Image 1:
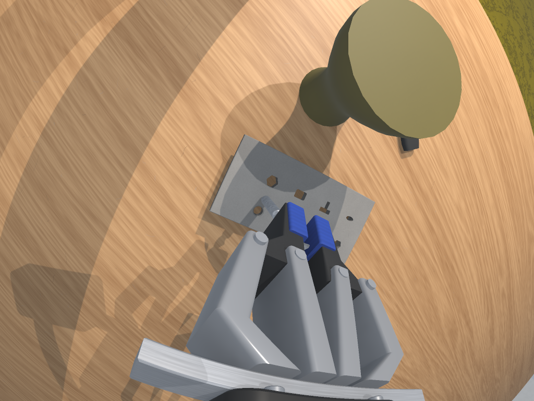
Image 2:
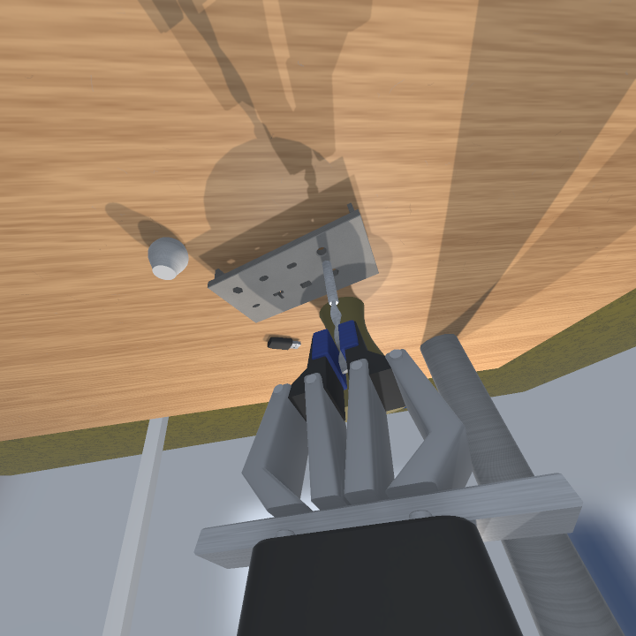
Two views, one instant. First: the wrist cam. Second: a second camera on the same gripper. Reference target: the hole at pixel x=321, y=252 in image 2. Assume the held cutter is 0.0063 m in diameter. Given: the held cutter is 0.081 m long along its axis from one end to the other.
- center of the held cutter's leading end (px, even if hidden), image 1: (265, 199)
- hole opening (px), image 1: (258, 211)
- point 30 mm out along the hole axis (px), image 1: (266, 222)
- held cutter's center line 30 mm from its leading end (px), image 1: (275, 212)
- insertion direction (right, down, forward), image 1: [-0.20, -0.18, 0.96]
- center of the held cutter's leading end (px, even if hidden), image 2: (326, 263)
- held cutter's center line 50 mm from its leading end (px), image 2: (337, 321)
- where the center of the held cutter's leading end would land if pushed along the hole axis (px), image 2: (326, 261)
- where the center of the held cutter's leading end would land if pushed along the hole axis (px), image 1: (264, 199)
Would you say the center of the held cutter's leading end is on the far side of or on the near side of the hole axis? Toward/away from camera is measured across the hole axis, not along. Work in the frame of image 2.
far side
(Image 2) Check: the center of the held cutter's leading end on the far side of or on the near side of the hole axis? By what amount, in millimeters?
far side, 9.3 mm
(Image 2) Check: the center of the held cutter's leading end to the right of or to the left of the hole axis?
right
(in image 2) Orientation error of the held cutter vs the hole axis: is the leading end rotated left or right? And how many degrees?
right, 3°
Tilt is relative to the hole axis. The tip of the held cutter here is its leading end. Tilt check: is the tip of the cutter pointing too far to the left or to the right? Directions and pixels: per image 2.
right
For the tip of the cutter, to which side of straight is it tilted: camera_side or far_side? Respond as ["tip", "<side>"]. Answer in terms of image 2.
["tip", "far_side"]
